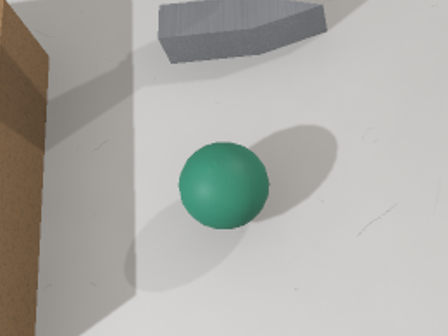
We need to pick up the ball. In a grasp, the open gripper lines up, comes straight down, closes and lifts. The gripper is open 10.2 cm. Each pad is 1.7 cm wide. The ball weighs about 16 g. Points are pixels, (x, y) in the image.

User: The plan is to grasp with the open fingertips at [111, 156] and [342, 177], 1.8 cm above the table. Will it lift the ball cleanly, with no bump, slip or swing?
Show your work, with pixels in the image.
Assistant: Way in: clear.
The fingers overlap it by 1.9 cm from their tips.
Width at the pads: 3.6 cm
Once gripped, the pads press on it about 10° from head-on.
Weight: about 16 g
Center of mass: [224, 185], 0.9 cm horizontally from the middle of where it's gripped
The pads can hold that.
Answer: Yes
